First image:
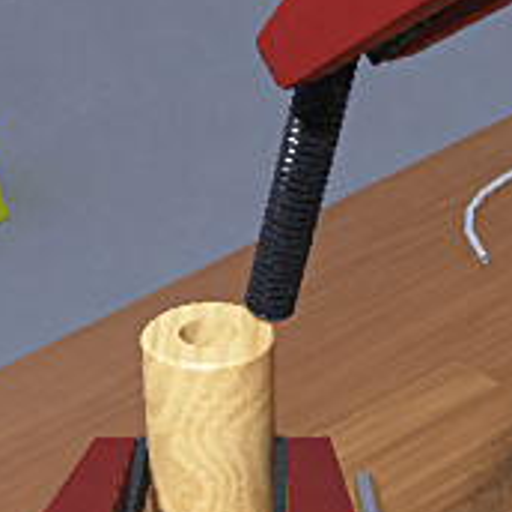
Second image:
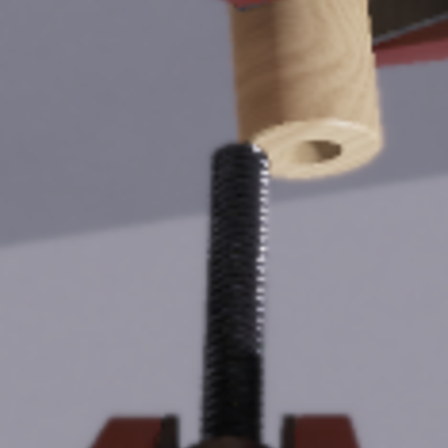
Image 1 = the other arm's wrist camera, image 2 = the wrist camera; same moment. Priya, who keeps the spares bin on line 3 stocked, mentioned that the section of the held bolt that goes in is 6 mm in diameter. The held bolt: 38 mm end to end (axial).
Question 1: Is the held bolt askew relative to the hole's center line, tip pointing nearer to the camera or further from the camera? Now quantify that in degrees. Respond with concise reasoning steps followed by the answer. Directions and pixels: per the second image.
If it were straight, the held bolt would be seen about 67° from end-on
It's seen about 55° from end-on
Its rear end leans 67 - 55 = 12° nearer to the camera, so its tip points further from the camera
Answer: further, 12 degrees
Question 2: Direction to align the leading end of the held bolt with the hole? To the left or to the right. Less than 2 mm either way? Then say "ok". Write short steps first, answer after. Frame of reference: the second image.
Tip at (240, 157), hole at (311, 152)
Gap along the axis ≈ 1.0 mm
Pushed straight in, it lands at (239, 148)
Its miss has a component of 70.5 px to the left
Scale that way ≈ 9.83 px/mm
Offset = 70.5 / 9.83 = 7.2 mm
Answer: right
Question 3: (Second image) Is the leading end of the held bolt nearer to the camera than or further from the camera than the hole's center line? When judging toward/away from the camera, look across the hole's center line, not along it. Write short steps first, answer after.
The second image: tip at (240, 157), hole at (311, 152)
The first image: tip at (268, 307), hole at (208, 332)
Let g be the gap along the axis, d the offset away from the second image's camera, and s the offset to the right in the second image
s ≈ -7.2 mm
In the second image it looks -0.1 mm out along the axis: 0.92 g + 0.39 d + 0.01 s = -0.1
In the first image it looks 6.9 mm across the axis (right is positive): -0.71 d - 0.7 s = 6.9
Solving: g = 1.1 mm, d = -2.6 mm
Answer: nearer
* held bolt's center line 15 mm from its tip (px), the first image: (297, 192)
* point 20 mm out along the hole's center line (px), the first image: (202, 164)
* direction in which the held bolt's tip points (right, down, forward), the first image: [-0.23, 0.84, 0.48]
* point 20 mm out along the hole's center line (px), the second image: (327, 337)
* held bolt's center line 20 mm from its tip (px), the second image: (234, 328)
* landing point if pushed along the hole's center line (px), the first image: (268, 315)
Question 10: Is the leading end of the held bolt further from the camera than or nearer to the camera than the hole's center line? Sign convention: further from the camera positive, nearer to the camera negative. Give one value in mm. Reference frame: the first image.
3.5
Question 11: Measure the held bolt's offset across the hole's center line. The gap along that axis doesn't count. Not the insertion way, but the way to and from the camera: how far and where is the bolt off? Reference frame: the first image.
3.5 mm too far from the camera
